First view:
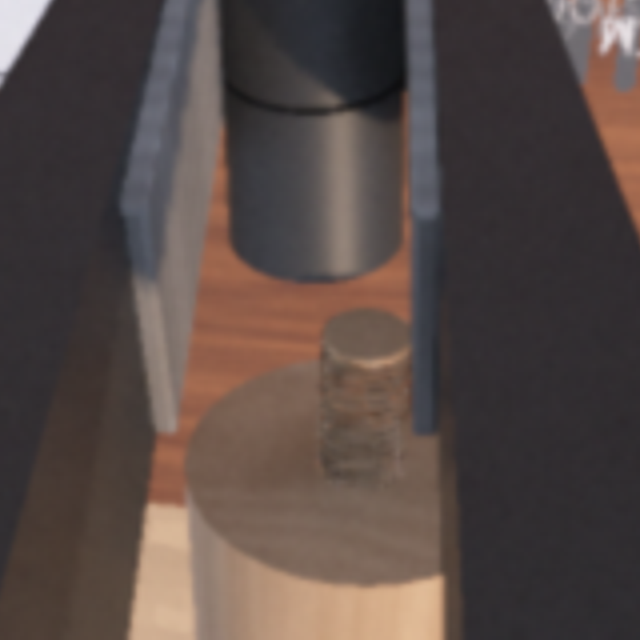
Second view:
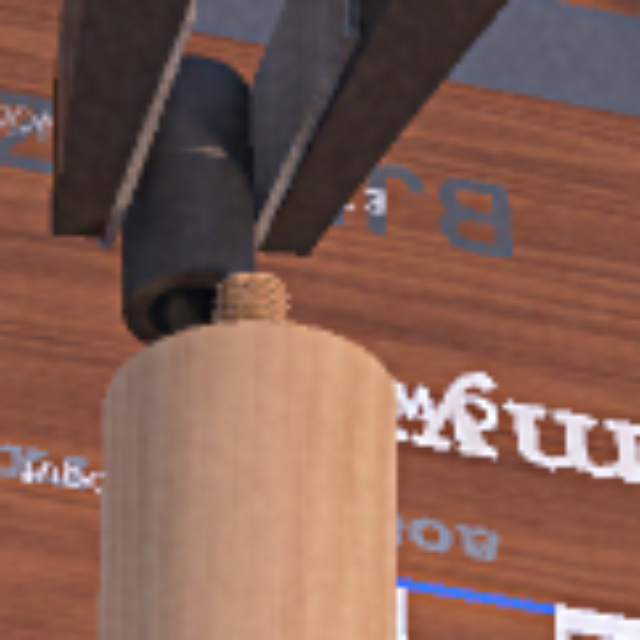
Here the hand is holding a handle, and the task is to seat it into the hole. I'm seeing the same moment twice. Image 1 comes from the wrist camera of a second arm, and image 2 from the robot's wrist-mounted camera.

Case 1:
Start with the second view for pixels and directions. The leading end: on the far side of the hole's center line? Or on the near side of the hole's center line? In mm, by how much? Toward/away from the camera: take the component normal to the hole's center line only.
6.1 mm to the near side

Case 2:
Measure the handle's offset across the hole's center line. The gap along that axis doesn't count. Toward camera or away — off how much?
6.1 mm toward the camera.

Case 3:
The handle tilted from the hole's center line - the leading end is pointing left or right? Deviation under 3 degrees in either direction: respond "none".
none

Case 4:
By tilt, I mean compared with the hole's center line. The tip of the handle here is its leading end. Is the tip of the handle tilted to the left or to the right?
The tip is tilted to the right.

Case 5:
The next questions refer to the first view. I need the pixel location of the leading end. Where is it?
(367, 333)

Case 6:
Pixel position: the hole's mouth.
(316, 233)

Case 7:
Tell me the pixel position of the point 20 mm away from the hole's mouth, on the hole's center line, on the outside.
(320, 453)

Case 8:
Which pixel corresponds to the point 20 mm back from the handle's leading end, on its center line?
(356, 547)

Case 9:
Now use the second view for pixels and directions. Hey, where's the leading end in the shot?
(251, 292)

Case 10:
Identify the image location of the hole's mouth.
(190, 312)

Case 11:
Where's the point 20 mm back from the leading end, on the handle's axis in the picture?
(248, 497)

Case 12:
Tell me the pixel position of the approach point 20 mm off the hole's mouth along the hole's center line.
(194, 510)

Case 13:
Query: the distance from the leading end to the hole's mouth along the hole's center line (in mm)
2.9

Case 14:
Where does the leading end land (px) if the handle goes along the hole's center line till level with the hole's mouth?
(250, 264)

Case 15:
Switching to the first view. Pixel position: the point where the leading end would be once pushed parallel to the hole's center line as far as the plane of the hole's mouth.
(367, 297)

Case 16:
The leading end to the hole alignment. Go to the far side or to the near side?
far side

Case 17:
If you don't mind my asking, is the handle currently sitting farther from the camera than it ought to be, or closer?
closer
